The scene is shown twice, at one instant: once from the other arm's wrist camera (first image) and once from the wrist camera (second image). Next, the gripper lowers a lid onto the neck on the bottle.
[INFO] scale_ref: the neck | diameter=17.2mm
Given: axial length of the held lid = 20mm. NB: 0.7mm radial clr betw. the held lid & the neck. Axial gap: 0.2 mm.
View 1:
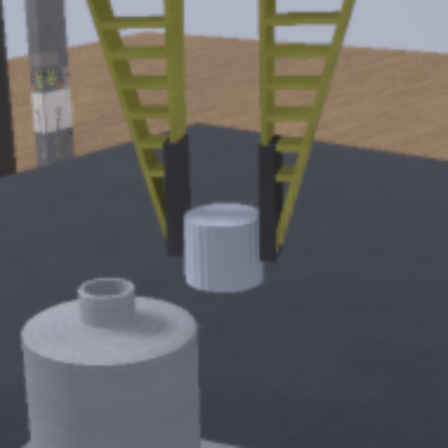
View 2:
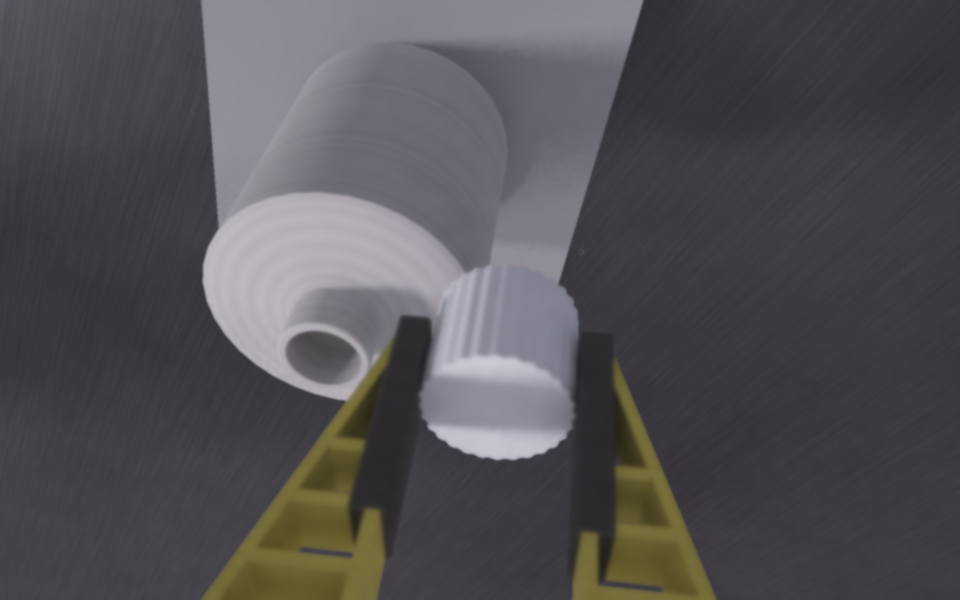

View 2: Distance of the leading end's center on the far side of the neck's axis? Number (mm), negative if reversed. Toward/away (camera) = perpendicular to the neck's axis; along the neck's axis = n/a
-20.9

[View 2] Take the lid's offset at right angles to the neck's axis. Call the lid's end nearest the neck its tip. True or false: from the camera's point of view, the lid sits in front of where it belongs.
True

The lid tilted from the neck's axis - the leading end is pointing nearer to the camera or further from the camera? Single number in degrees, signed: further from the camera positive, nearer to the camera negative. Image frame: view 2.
0
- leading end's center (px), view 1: (224, 278)
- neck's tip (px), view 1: (106, 287)
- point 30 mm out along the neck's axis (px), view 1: (100, 193)
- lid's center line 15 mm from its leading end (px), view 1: (223, 231)
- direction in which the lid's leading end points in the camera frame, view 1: [0.07, 0.94, 0.33]
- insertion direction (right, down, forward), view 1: [0.07, 0.94, 0.33]
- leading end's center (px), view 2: (508, 318)
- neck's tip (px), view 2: (323, 358)
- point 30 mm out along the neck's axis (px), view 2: (273, 497)
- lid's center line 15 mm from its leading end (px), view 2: (499, 384)
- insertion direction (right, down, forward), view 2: [0.11, -0.66, 0.74]
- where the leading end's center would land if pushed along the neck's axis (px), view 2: (508, 317)
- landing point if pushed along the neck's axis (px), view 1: (224, 279)
